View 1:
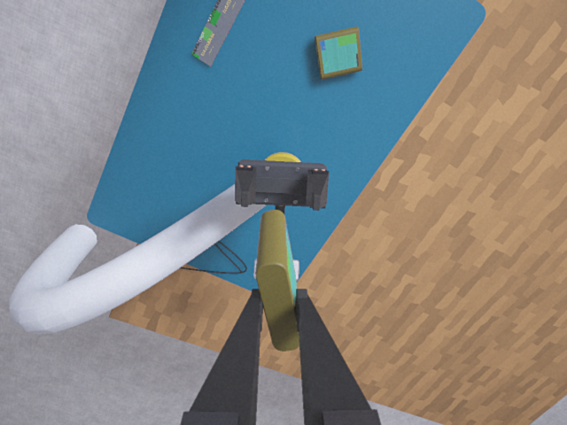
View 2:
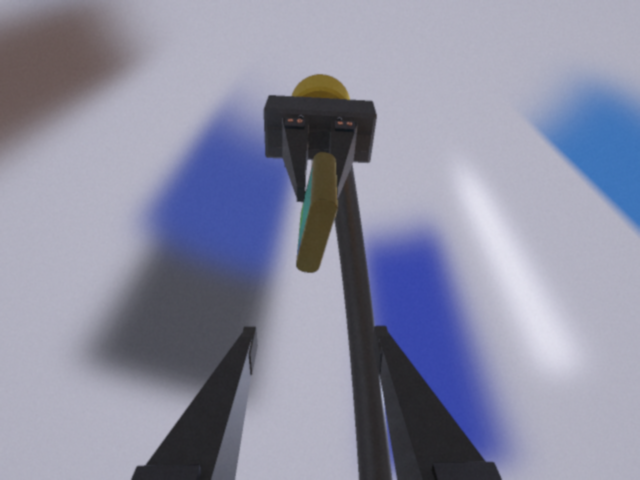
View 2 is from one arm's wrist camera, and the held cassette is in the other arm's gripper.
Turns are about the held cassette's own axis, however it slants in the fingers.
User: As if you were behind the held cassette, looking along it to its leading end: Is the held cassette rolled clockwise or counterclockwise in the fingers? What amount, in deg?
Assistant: counterclockwise, 10°

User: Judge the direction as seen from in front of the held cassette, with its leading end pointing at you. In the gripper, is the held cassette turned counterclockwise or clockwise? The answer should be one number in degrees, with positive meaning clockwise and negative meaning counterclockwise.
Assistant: +10

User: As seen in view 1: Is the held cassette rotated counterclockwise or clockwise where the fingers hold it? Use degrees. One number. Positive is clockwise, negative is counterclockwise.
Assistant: -10

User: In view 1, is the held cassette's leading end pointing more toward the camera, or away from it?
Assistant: away

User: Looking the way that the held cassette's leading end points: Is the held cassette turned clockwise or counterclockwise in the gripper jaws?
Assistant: counterclockwise
